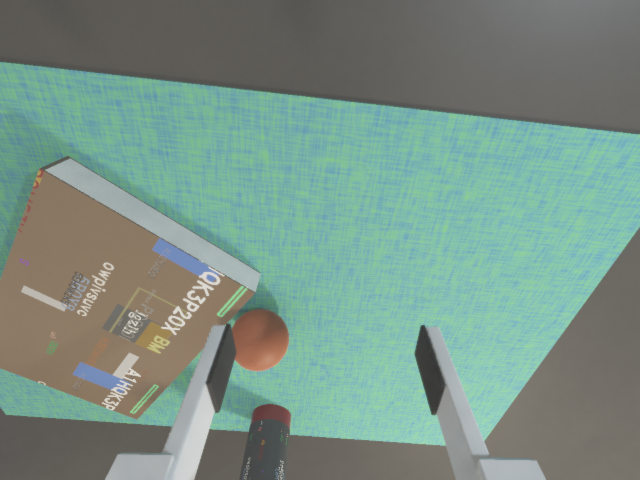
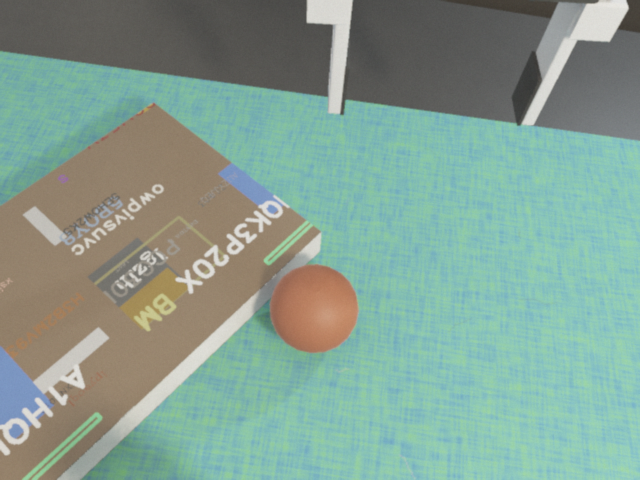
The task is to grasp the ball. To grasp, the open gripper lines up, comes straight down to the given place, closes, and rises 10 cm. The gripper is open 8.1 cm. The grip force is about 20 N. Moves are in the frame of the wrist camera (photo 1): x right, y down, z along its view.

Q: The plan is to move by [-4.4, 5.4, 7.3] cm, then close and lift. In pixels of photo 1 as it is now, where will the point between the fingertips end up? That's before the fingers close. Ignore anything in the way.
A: [258, 385]

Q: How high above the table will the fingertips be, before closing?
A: 5.6 cm

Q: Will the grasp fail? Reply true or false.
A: true
